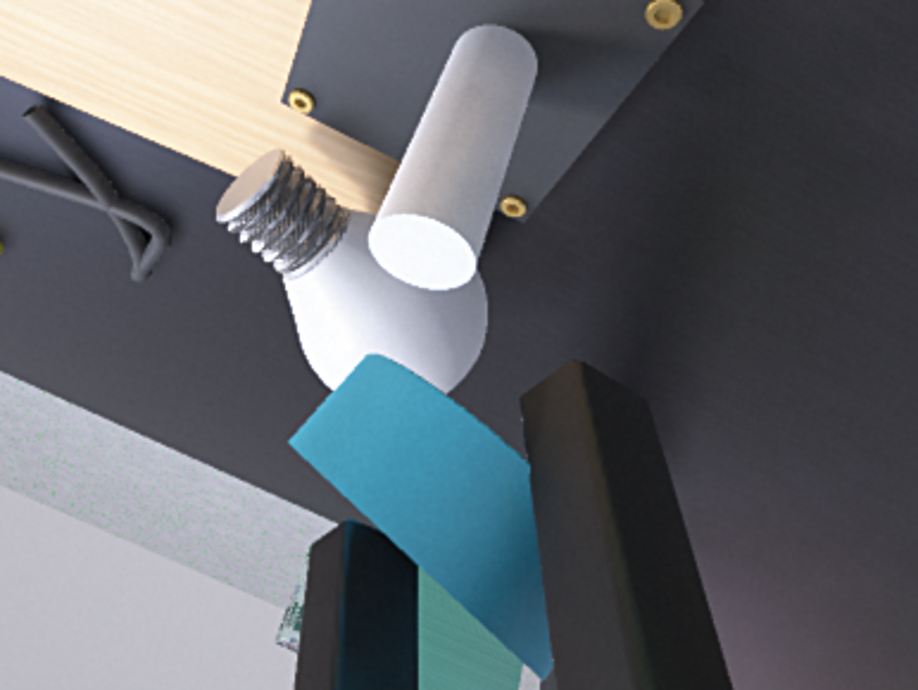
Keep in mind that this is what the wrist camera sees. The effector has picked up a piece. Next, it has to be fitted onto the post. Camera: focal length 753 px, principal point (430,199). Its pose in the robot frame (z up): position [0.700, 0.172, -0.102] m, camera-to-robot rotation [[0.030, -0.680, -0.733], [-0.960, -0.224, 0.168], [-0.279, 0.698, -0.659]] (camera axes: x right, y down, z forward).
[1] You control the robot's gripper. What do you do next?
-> Tilt the piece's back end 22° to the right and 18° toward the viewer, pivoting on its leading end. Shift the piece 19.3 mm to the left and 2.7 mm toward the viewer. Then slide it straight on.
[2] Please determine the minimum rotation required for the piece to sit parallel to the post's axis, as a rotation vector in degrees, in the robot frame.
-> [24, 14, 0]
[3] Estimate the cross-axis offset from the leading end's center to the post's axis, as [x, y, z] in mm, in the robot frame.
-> [4.9, 18.9, 0.0]
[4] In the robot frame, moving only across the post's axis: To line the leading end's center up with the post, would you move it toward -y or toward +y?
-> +y
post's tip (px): (421,253)
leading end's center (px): (482,458)
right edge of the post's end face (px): (474,270)
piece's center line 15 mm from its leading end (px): (417,543)
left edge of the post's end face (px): (369,236)
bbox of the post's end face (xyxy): [369, 214, 475, 289]
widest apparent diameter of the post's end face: 111 px
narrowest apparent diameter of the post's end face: 67 px
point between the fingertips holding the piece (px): (463,476)
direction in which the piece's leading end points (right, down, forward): [0.64, -0.69, 0.34]
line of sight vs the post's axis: 53°
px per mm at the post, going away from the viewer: 3.5
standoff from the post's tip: 30.8 mm
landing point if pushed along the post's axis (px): (523,296)
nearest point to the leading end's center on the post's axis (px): (362,408)
